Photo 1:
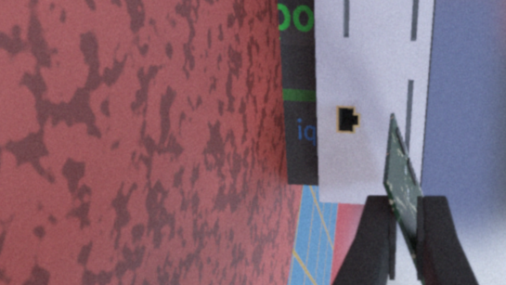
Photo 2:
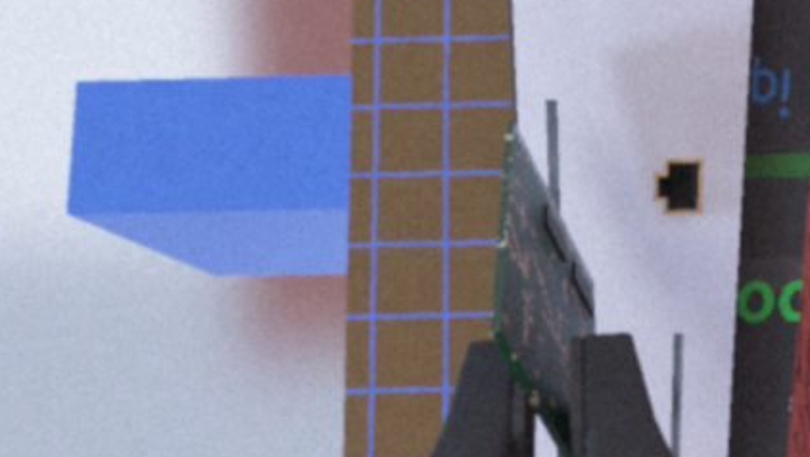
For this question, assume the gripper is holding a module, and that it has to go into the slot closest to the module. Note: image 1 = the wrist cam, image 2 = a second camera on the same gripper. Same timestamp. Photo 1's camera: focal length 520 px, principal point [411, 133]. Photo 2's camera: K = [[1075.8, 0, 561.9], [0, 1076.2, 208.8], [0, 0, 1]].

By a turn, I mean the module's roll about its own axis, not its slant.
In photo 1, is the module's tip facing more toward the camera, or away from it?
Away
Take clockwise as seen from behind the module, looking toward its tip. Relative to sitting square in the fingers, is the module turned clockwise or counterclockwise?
Counterclockwise
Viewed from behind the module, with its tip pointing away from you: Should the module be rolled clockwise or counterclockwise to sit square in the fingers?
Clockwise
